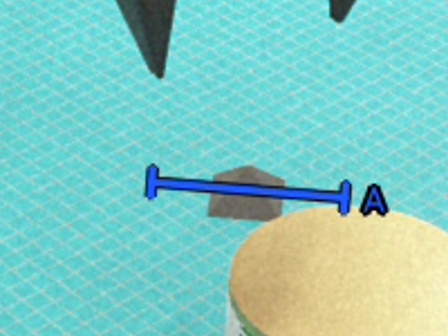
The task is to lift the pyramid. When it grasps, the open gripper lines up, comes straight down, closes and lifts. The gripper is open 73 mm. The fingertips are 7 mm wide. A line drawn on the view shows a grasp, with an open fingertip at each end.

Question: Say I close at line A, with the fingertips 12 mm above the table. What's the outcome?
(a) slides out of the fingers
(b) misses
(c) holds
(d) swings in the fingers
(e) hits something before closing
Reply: b
